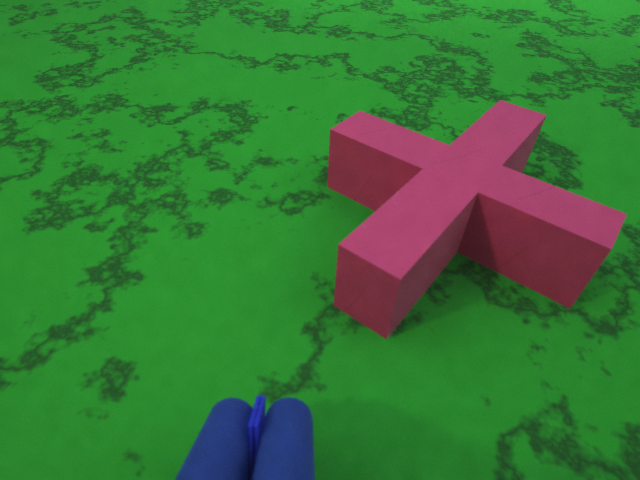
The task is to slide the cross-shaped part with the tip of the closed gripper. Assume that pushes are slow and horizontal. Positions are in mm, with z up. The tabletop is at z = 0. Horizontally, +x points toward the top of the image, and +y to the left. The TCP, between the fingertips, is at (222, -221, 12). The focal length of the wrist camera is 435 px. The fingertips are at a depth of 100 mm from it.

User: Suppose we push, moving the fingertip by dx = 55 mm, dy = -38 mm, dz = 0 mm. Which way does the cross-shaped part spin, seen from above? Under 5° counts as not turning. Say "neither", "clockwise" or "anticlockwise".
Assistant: neither

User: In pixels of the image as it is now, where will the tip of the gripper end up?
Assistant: (395, 270)

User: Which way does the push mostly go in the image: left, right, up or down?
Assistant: up

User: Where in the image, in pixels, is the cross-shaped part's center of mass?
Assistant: (453, 198)

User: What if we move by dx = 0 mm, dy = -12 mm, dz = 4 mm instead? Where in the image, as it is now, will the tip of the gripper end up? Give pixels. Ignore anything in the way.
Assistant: (314, 437)

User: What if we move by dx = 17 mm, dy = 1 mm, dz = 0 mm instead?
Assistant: (263, 375)

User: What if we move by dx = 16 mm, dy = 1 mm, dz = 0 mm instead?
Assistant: (265, 379)
